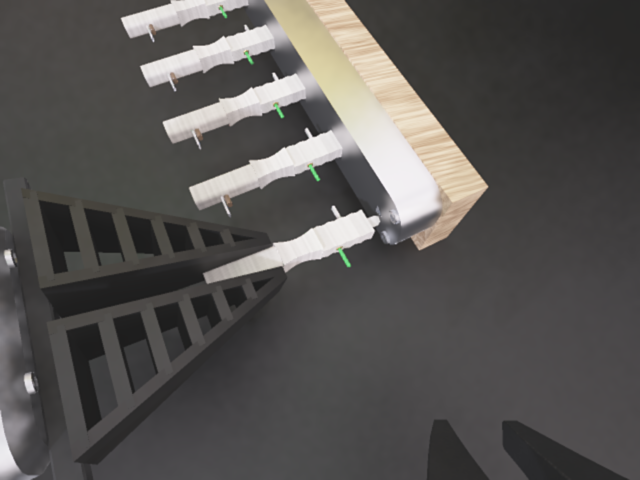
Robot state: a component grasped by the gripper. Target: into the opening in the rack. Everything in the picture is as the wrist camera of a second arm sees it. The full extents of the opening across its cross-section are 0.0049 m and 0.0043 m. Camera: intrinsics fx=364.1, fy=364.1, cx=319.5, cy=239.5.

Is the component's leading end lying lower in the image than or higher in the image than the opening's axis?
lower
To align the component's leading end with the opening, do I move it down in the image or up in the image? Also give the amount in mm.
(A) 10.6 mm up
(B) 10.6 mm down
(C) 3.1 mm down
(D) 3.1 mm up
D
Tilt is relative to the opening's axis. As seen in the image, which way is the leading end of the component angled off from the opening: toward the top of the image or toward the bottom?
bottom
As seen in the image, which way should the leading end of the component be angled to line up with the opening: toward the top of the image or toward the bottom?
top
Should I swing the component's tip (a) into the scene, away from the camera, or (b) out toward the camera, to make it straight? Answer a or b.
b
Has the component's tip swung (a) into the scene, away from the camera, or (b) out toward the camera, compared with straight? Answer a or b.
a
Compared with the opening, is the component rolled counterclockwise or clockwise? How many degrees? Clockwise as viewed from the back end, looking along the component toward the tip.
Hard to tell from this view: probably between 15° clockwise and 33° counterclockwise. A closer look or another angle would help.
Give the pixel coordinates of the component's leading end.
[378, 219]
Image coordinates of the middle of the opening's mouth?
[378, 211]
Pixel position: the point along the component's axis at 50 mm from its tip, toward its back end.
[264, 264]
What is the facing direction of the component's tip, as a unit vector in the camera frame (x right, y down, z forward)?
[0.89, -0.35, 0.30]
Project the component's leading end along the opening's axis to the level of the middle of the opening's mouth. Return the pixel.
[380, 218]
